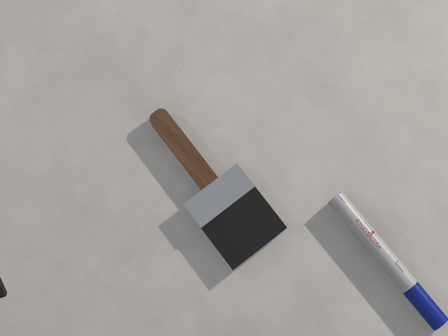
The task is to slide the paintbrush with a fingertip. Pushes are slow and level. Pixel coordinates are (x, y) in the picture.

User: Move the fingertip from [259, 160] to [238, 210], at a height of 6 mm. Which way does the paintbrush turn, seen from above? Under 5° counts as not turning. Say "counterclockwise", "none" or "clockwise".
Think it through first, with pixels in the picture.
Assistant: In the picture, it goes mostly down.
The center of mass is at [217, 194].
The push's line passes right of the center of mass.
Pushing down, right of the center of mass, turns it clockwise.
Answer: clockwise
